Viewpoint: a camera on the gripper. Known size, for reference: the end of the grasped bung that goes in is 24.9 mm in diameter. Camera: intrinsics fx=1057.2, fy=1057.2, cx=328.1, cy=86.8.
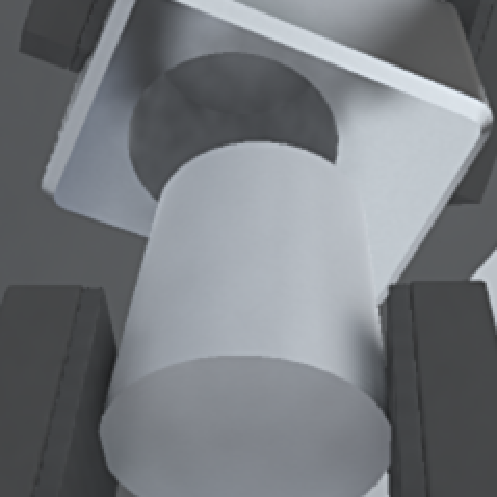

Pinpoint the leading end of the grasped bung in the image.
[261, 220]
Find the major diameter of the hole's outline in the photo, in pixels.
211
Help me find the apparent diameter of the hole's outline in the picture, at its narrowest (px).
177
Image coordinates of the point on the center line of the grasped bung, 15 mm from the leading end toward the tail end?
[254, 327]
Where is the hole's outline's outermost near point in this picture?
[237, 52]
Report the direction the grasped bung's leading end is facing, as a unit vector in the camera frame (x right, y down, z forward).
[0.00, -0.61, 0.79]
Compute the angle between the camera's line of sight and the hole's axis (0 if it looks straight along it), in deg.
33
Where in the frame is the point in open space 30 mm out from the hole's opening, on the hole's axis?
[221, 312]
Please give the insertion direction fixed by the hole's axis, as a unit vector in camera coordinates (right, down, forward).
[-0.04, -0.49, 0.87]
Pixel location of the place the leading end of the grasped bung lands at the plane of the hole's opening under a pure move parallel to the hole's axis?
[263, 155]
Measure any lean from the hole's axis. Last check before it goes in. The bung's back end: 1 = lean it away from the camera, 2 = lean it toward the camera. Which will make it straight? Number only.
2
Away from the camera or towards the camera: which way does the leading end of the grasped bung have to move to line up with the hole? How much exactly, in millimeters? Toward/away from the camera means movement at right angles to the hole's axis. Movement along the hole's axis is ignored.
1.2 mm towards
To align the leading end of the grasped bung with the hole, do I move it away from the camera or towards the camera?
Towards
